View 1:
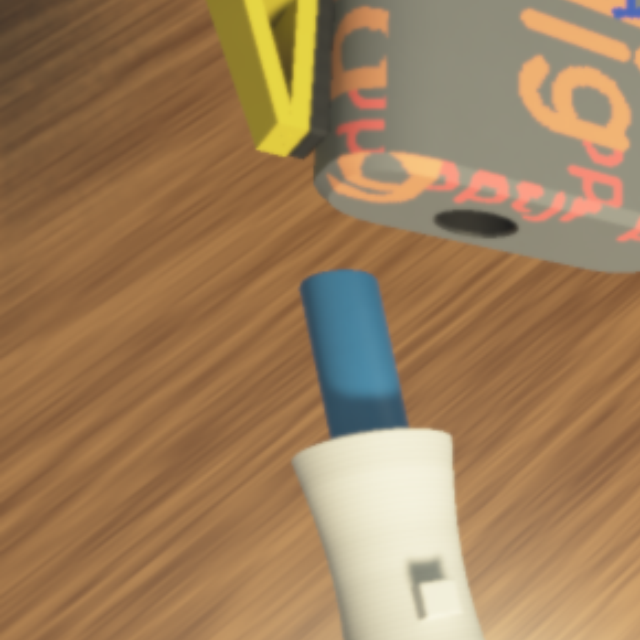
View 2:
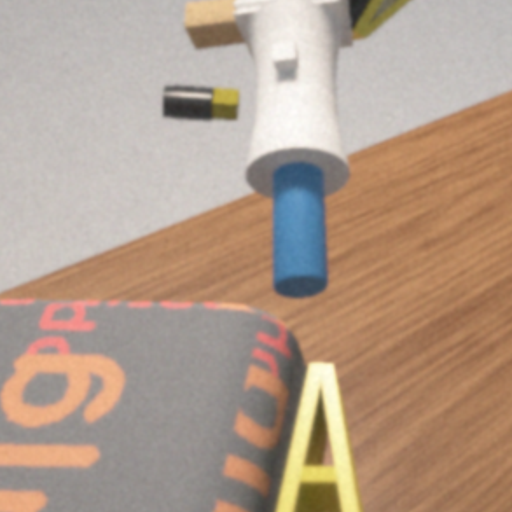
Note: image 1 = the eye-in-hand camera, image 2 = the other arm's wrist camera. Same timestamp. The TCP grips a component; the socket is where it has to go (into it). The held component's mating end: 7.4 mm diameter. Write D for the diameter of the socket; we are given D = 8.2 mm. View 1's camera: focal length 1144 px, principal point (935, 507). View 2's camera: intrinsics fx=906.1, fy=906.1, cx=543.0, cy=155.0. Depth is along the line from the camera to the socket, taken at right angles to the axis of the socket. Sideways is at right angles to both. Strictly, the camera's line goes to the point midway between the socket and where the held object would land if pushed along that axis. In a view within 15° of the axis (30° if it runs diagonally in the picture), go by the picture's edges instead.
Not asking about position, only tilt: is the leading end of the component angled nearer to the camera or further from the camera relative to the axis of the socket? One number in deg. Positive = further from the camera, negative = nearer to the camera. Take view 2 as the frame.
5

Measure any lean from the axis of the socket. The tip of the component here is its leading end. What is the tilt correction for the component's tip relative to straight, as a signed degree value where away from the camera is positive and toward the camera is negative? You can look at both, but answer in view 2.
-5°

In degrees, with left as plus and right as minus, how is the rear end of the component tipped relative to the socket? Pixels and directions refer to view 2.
+12°

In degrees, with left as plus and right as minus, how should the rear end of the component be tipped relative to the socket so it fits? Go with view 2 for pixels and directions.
-12°
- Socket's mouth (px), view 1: (476, 224)
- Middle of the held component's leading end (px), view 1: (338, 282)
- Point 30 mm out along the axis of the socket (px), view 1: (470, 488)
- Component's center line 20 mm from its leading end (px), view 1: (377, 468)
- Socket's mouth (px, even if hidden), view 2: (178, 345)
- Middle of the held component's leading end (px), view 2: (300, 287)
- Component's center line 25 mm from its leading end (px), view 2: (297, 137)
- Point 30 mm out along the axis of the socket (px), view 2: (233, 169)
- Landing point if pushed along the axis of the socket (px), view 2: (287, 349)
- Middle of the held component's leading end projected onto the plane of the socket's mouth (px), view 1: (341, 194)
